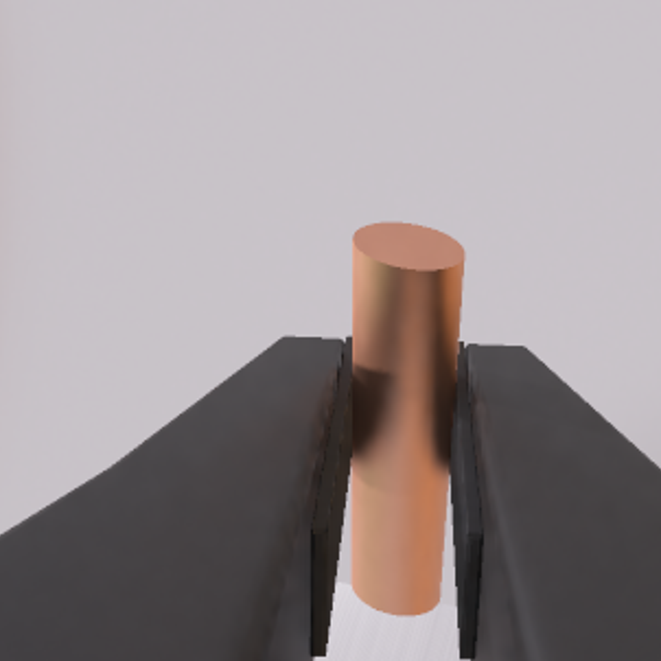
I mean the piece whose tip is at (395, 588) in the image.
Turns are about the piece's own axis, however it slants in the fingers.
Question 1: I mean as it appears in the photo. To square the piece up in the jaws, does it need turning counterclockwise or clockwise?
counterclockwise
